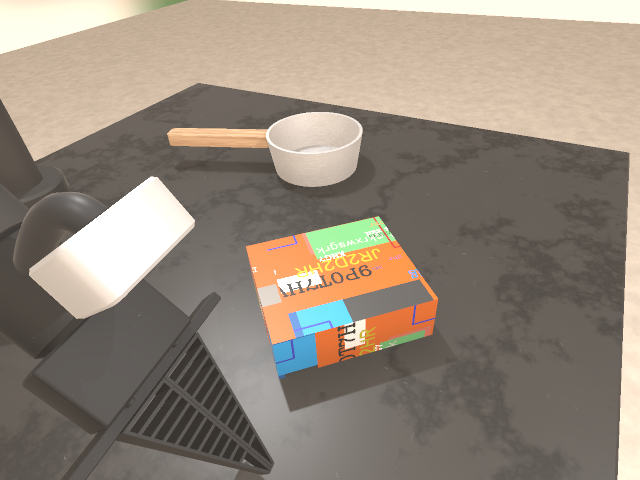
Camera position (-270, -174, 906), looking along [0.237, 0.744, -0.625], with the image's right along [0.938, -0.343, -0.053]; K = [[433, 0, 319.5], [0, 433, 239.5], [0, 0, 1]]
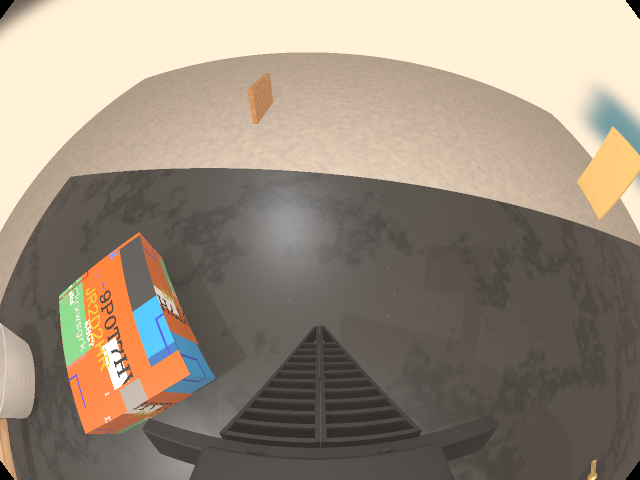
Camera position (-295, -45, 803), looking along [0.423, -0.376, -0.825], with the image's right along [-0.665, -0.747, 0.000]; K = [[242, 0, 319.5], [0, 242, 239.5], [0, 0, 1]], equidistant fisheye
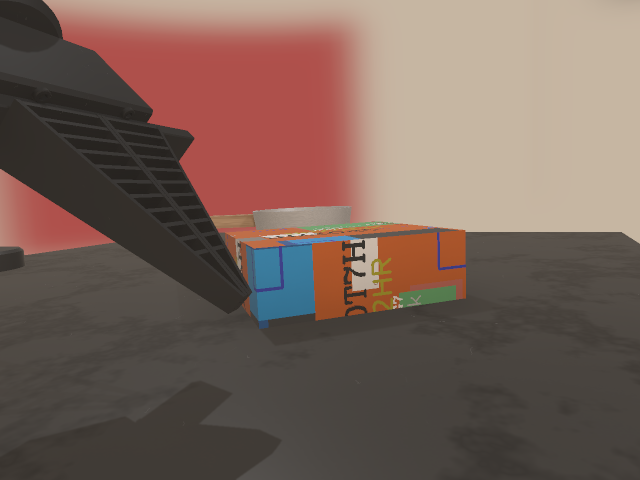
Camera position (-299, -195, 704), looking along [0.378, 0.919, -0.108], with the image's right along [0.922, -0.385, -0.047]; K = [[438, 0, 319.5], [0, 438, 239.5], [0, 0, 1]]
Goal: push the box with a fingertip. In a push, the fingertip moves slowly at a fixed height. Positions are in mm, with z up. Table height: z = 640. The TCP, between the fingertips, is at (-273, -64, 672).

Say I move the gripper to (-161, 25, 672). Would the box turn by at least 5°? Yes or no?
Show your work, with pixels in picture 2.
The push goes from (319, 332) to (129, 281).
In picture 2, it goes mostly left.
The center of mass is at (119, 336). Projected to the push's height, it's at (109, 331).
The push's line passes above the center of mass.
Pushing left, above the center of mass, turns it counterclockwise.
Answer: Yes

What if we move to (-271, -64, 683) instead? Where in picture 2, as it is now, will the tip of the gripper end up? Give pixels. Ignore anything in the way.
(316, 324)

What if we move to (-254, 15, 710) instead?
(148, 382)

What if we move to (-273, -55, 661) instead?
(307, 345)

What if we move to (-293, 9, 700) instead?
(217, 452)
